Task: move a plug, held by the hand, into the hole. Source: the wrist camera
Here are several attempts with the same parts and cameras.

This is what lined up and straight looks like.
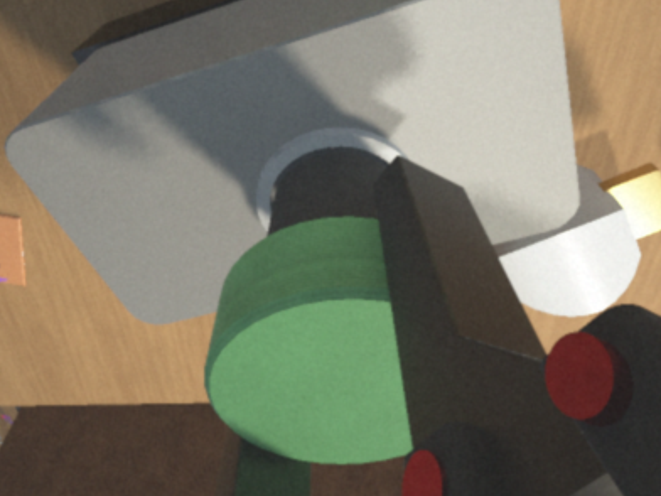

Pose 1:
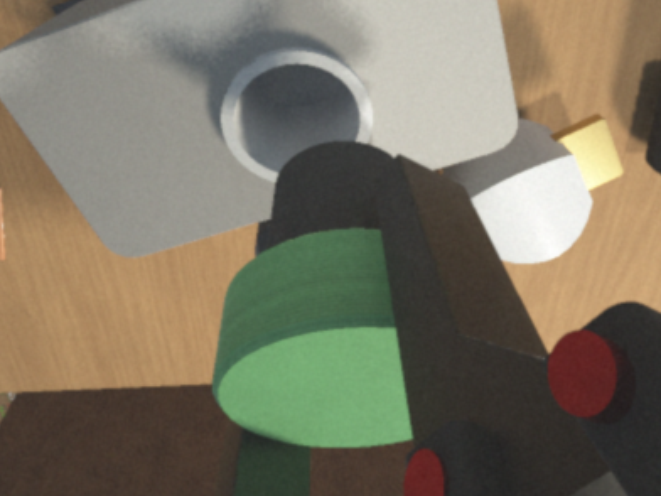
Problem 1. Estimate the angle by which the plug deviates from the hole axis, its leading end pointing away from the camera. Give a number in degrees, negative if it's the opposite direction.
-11.3
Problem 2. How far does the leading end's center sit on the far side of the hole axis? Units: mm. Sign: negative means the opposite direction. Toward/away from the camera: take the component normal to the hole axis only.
7
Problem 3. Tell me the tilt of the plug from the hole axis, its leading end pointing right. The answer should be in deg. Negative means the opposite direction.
0.9
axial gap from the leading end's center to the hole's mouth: 17 mm

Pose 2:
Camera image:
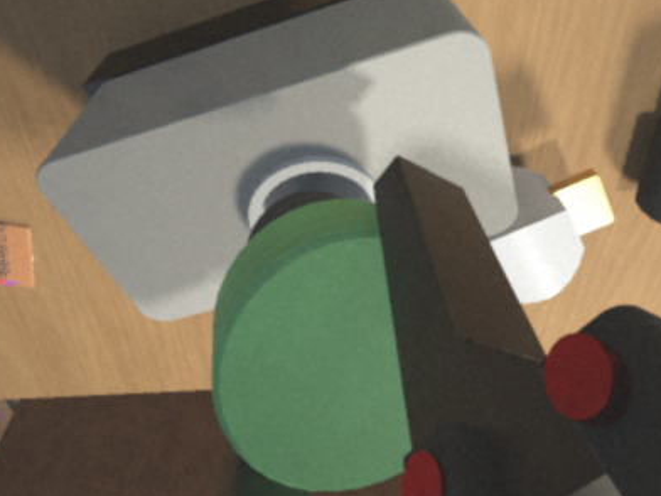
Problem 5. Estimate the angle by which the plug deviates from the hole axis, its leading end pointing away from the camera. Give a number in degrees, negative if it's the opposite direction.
22.2
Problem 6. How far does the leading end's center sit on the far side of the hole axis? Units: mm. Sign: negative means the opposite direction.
-6
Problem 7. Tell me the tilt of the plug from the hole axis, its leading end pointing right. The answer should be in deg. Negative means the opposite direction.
-10.1
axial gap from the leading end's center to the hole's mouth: 16 mm

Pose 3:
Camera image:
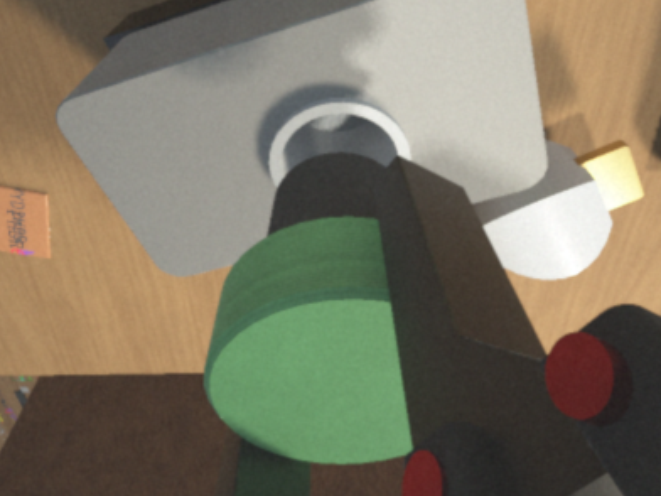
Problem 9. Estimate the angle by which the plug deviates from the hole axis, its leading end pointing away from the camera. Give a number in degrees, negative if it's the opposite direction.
0.0
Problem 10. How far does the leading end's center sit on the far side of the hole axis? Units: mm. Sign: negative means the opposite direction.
-3
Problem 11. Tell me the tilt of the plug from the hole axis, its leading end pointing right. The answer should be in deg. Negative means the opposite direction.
0.0
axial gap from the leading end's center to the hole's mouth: 18 mm

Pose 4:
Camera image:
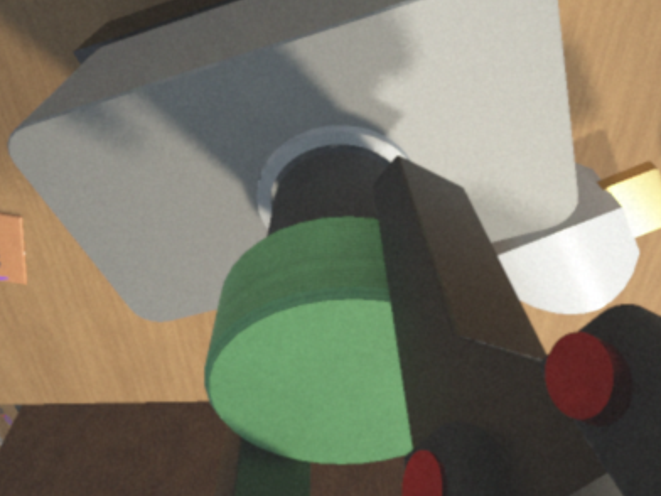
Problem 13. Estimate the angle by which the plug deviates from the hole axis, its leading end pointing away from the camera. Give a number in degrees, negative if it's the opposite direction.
0.0
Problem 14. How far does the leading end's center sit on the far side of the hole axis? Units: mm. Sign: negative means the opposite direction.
0
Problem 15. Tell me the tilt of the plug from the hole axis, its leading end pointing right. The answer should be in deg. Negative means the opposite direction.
0.0
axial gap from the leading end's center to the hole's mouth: 2 mm

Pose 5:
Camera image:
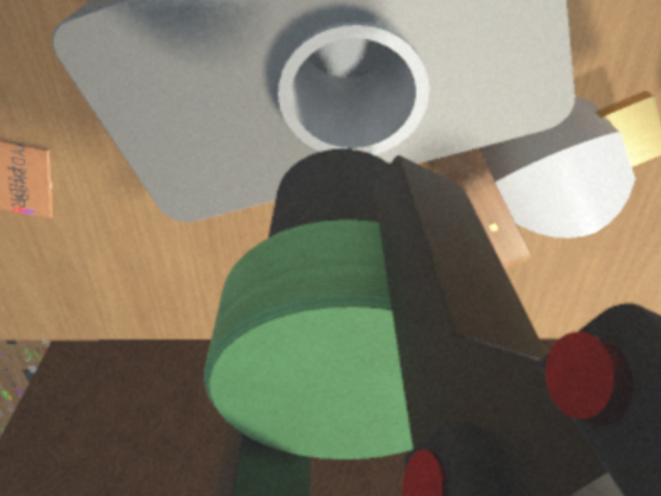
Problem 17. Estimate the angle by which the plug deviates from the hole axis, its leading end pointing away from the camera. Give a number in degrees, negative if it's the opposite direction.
-1.2
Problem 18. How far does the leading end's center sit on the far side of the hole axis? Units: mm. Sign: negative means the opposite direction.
13
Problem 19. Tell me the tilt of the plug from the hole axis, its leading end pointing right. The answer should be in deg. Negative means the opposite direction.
0.3
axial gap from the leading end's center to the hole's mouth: 20 mm

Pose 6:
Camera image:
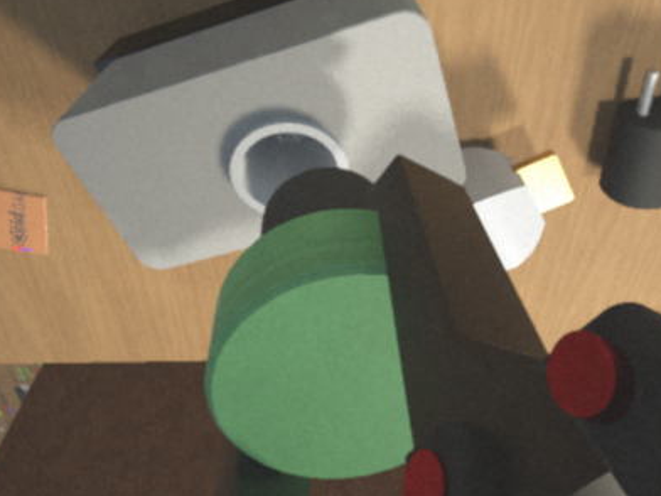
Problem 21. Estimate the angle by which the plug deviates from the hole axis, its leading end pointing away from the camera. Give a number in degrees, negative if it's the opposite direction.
8.6
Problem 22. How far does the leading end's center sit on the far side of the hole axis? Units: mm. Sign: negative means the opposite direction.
-15
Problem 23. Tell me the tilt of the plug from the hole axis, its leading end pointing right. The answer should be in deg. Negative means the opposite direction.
-4.2
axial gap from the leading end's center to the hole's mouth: 36 mm

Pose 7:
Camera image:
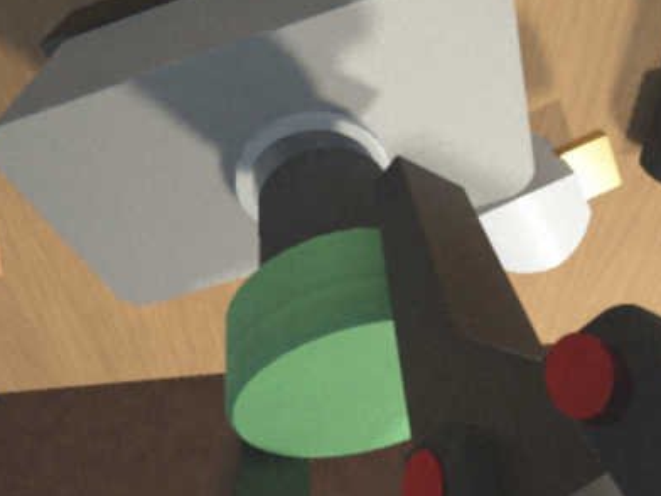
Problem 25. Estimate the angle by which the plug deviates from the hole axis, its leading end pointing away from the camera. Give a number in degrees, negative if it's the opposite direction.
-3.6
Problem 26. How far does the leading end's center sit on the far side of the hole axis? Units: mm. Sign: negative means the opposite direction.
-3
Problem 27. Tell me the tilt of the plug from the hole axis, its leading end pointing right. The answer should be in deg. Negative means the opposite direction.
-4.3
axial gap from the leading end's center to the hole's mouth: 8 mm
